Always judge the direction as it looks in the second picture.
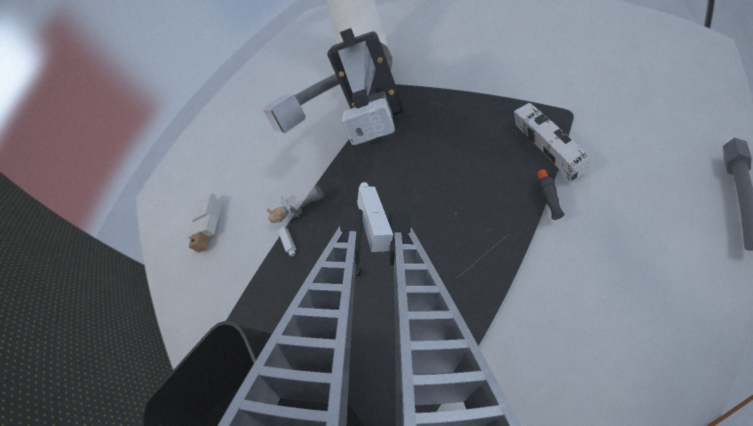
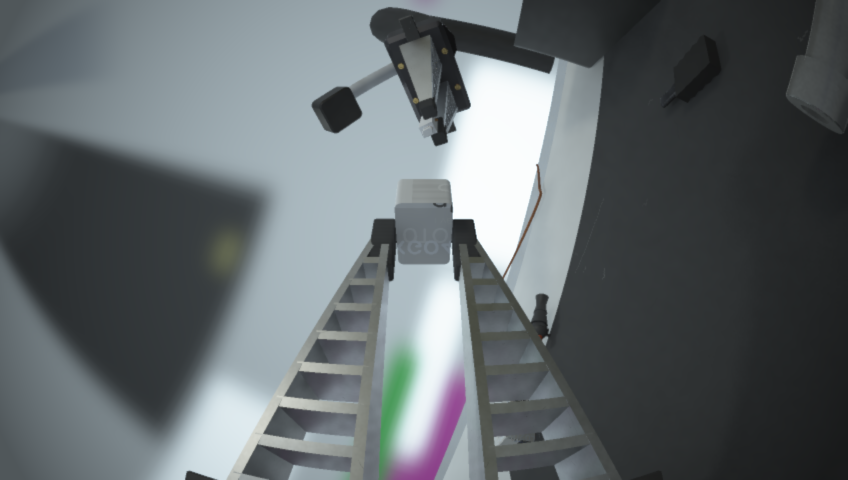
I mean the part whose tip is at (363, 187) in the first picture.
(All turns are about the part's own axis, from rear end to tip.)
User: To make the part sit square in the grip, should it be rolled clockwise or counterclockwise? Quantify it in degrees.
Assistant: clockwise, 7°
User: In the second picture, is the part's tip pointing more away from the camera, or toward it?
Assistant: toward
